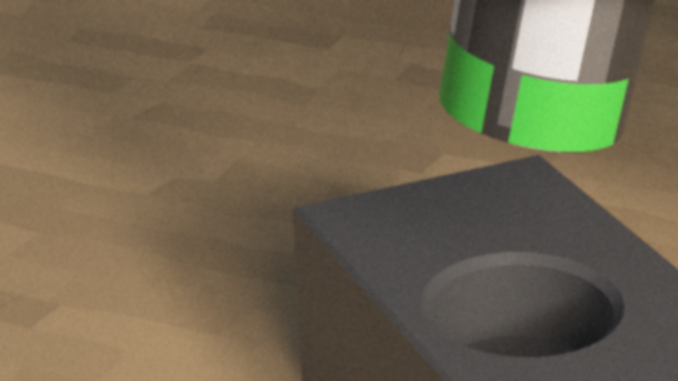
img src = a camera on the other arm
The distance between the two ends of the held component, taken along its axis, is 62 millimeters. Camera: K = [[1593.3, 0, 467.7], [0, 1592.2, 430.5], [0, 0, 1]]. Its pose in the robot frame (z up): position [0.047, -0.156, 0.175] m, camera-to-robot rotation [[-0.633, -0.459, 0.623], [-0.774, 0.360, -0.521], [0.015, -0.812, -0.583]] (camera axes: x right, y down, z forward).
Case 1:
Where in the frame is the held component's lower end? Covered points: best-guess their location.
(531, 113)
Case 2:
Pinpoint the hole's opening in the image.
(522, 302)
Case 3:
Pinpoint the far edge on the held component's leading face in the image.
(531, 80)
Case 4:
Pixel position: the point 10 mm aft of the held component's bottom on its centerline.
(542, 59)
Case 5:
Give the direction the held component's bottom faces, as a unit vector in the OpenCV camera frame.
[-0.17, 0.83, 0.53]
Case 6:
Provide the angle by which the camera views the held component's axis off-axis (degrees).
69
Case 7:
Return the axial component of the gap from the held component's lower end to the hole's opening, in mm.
38.5
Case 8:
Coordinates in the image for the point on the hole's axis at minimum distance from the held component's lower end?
(530, 113)
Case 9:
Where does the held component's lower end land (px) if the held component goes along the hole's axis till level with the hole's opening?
(523, 302)
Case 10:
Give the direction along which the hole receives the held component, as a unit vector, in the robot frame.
[0.00, 0.00, -1.00]
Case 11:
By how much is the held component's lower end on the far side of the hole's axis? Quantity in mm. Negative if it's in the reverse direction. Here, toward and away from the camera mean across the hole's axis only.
-0.2
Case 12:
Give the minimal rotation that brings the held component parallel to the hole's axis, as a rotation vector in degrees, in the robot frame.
[-9, 4, 0]
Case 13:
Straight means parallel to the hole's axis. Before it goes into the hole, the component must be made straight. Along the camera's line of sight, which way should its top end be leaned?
Toward the camera
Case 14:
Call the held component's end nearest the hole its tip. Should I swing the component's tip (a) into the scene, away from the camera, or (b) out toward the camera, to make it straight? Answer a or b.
a
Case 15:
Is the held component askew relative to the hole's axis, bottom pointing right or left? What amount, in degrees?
9 degrees left
